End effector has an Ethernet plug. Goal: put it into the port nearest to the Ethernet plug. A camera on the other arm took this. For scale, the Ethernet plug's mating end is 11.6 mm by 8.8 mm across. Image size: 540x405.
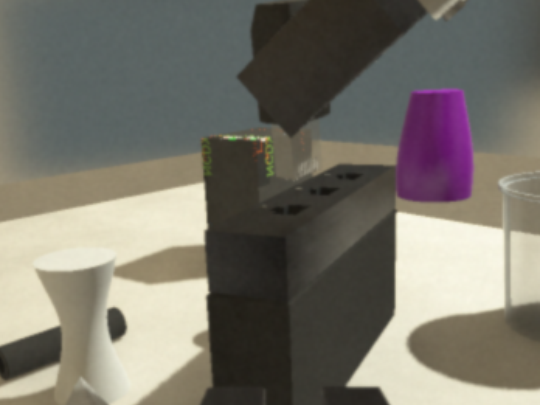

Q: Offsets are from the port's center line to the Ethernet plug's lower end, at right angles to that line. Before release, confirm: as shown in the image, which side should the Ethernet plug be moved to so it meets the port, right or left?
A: Left
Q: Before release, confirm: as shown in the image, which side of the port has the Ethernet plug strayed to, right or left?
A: Right
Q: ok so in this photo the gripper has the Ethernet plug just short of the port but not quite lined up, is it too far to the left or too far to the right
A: too far to the right
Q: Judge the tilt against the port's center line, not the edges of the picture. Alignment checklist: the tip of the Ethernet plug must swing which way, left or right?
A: left
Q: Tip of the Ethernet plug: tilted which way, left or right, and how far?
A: 2.7° to the right
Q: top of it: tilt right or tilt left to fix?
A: right
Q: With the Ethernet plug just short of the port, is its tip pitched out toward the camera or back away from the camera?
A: Back away from the camera
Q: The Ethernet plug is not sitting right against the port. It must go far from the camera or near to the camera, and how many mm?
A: Near to the camera, by 3.2 mm.
